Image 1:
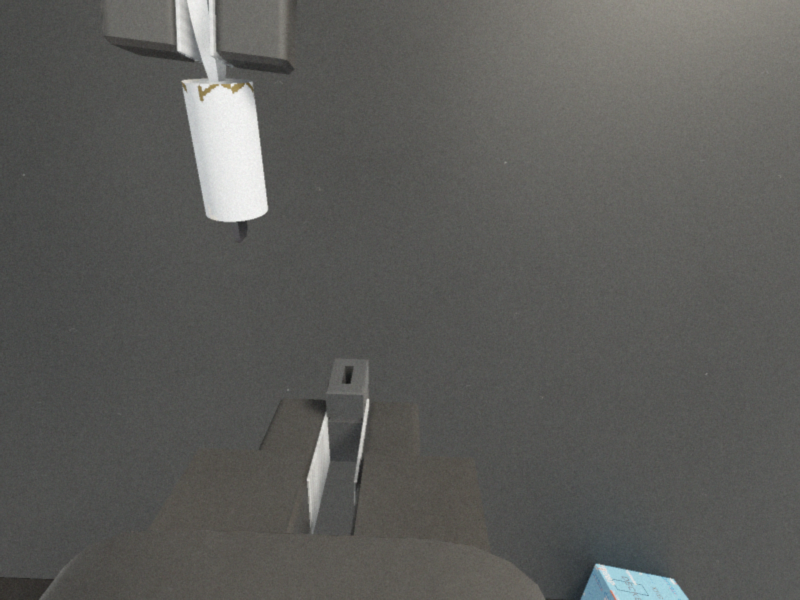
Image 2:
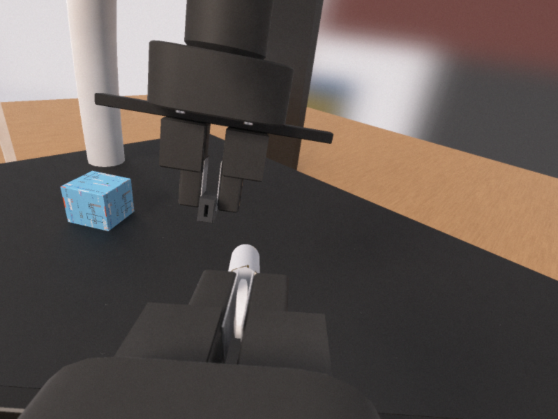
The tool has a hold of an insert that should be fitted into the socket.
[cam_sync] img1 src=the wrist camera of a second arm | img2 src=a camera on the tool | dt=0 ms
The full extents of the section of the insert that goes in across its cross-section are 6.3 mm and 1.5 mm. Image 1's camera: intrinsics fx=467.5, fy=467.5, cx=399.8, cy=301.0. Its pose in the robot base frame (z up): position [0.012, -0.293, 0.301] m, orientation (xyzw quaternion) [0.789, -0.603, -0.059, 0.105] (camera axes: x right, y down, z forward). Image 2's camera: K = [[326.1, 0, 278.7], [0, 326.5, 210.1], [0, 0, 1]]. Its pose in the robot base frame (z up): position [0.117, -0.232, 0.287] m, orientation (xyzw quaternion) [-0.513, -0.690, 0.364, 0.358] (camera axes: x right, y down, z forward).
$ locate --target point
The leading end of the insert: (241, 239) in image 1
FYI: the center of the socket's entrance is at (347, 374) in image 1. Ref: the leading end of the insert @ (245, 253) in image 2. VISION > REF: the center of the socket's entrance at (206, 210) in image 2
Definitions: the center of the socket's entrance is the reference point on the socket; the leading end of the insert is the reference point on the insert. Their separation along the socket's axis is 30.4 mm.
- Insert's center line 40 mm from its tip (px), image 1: (211, 42)
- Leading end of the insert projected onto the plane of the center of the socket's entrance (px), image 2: (247, 234)
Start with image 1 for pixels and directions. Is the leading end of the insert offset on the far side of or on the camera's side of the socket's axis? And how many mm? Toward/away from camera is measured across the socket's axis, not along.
Far side, 16.4 mm
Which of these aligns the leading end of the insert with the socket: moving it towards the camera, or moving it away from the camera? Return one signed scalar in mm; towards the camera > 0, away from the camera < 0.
16.4
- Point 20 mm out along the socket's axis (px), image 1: (345, 303)
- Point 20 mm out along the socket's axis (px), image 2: (200, 220)
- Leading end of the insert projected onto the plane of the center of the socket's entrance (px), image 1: (258, 347)
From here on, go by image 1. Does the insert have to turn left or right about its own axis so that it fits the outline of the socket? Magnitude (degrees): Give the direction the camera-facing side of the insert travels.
Left, 1.8 degrees
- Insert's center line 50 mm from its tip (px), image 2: (240, 306)
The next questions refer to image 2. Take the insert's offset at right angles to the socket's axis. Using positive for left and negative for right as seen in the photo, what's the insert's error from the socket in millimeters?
-26.4 mm
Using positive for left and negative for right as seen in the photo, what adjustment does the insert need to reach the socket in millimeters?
+26.4 mm
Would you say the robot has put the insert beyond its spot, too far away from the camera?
Yes
